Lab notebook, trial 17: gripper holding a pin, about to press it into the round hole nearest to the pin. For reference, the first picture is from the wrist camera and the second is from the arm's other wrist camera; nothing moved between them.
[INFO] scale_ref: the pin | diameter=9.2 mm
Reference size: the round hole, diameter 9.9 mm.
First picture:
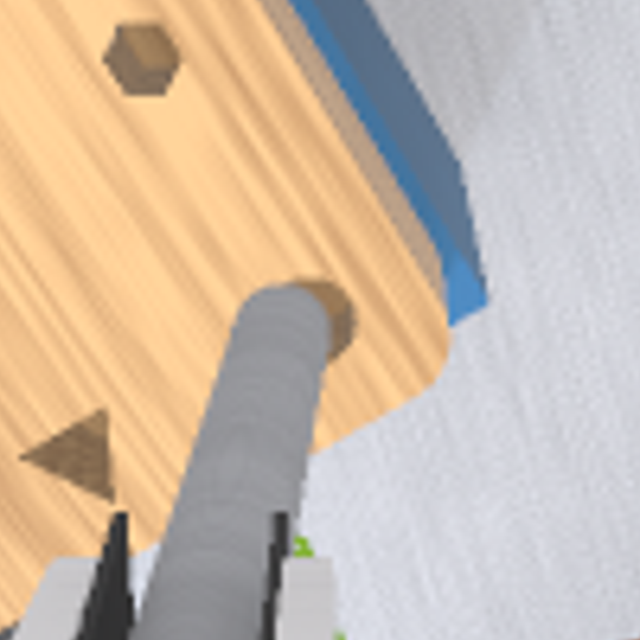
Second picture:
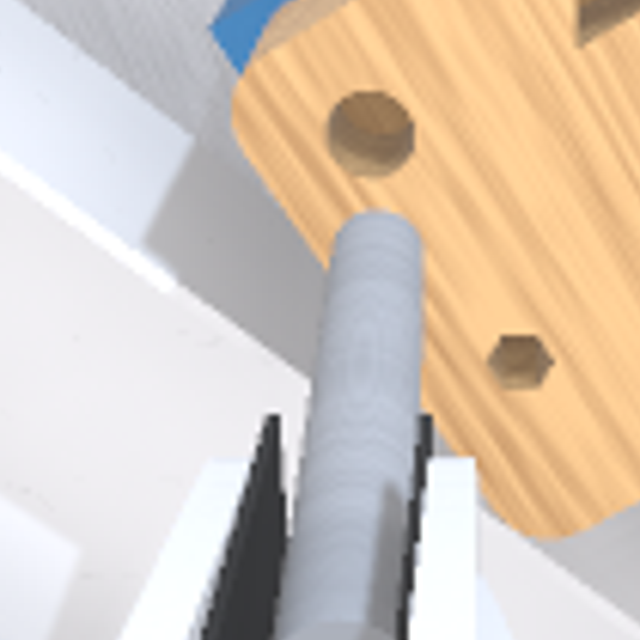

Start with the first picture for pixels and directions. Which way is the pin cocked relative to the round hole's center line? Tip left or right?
right

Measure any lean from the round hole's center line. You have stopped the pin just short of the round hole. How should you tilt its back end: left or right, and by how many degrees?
Right, 2°

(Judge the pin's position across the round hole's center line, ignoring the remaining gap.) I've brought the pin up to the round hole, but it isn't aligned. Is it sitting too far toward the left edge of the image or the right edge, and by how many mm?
The left edge, 2.7 mm

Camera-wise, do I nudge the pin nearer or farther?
farther

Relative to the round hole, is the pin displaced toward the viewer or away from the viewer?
Toward the viewer

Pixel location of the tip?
(282, 330)

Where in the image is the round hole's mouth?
(310, 322)

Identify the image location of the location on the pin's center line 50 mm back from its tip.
(225, 558)

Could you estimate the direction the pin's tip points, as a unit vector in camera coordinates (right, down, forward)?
[0.02, -0.45, 0.89]

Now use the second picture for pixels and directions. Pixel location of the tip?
(377, 253)

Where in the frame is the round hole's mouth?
(370, 135)

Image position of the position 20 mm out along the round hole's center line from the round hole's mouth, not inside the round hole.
(356, 196)

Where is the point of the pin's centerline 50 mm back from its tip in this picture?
(358, 491)

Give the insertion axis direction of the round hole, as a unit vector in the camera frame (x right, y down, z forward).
[-0.01, -0.49, 0.87]

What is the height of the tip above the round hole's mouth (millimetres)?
20.8 mm

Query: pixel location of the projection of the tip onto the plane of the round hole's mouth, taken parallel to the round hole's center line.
(390, 185)

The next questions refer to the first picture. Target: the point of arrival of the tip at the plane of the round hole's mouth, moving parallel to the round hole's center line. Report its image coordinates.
(290, 270)

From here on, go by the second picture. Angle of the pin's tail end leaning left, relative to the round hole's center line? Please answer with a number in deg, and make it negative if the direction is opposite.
-2

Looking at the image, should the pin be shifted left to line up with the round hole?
Yes
